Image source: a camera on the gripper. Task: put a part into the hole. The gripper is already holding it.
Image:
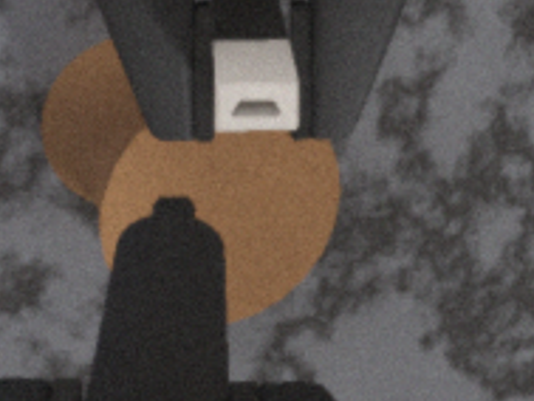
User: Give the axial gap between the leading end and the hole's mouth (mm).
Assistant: 0.8 mm
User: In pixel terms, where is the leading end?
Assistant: [174, 201]
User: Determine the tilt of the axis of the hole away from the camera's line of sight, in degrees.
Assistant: 25 degrees
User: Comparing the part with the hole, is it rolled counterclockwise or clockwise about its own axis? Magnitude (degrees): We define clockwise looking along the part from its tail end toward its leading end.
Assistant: clockwise, 2 degrees
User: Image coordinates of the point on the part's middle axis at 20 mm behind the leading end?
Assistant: [168, 275]
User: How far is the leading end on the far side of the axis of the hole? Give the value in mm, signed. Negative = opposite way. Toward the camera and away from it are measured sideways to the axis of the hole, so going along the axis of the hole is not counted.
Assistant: 11.9
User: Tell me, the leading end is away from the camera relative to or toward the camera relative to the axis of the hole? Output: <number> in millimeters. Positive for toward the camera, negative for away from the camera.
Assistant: -11.9
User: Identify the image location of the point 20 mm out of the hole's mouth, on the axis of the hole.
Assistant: [266, 190]
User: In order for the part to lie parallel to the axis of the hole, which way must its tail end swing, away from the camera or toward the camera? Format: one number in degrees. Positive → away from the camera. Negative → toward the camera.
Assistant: 6
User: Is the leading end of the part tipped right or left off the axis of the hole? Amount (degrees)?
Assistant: 0 degrees
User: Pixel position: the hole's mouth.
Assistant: [256, 108]
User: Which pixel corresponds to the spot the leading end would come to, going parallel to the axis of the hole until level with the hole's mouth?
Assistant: [174, 198]
